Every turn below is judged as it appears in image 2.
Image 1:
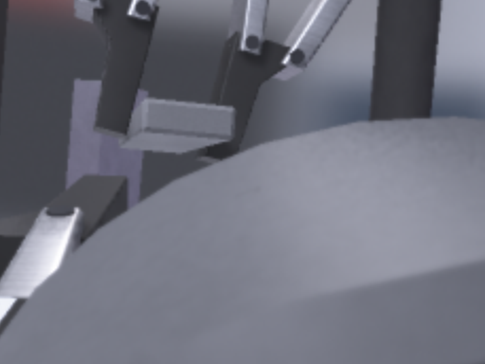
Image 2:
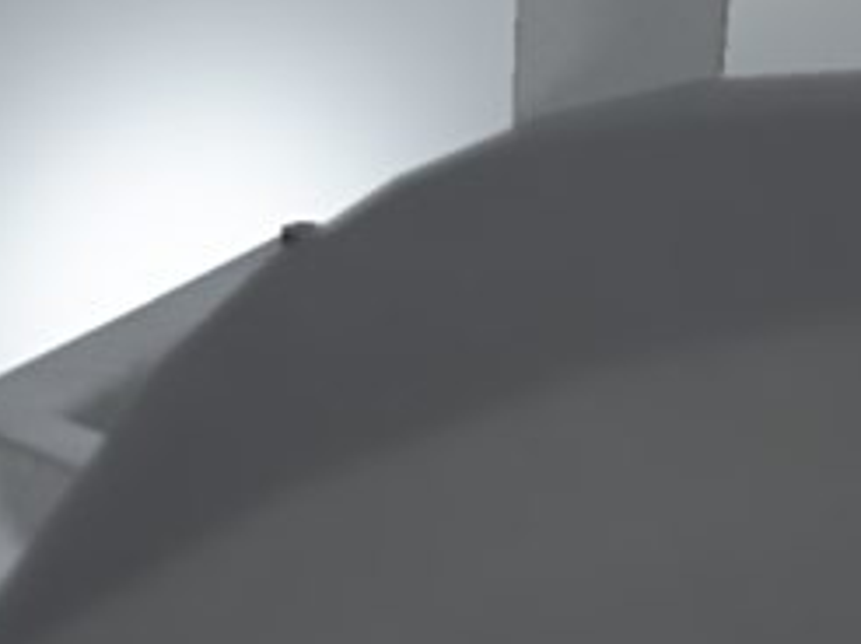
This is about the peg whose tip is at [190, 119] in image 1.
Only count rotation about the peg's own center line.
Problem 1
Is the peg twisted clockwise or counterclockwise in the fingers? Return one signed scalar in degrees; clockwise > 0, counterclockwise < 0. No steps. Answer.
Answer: +10.0

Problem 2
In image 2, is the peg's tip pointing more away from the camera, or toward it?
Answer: Away
